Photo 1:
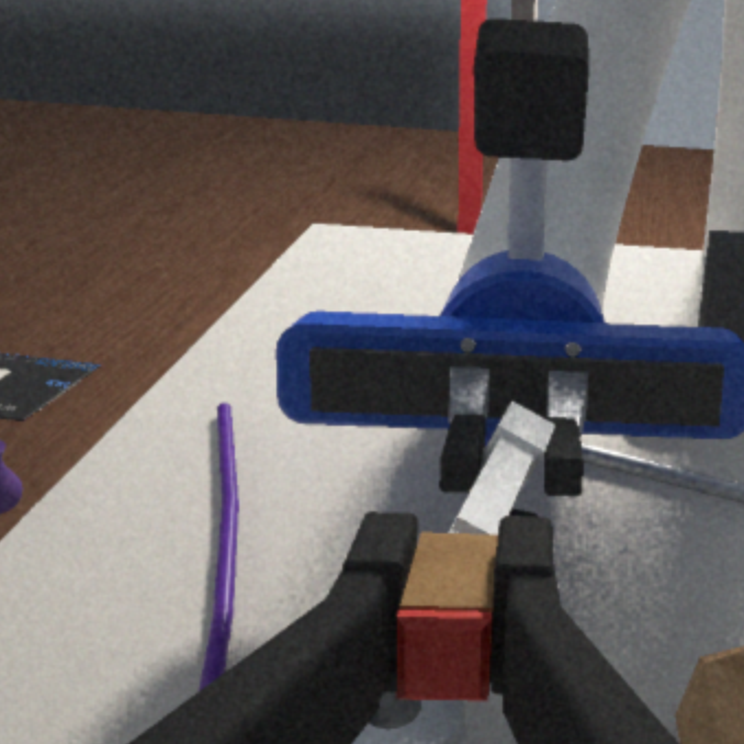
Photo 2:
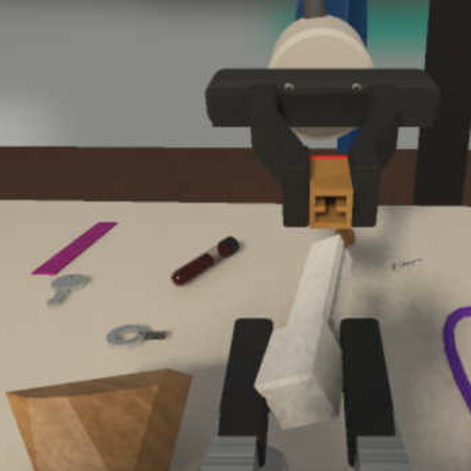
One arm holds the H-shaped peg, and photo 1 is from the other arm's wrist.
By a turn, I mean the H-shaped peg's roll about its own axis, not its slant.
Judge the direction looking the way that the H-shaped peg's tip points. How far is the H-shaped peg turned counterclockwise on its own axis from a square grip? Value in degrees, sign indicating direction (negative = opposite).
26
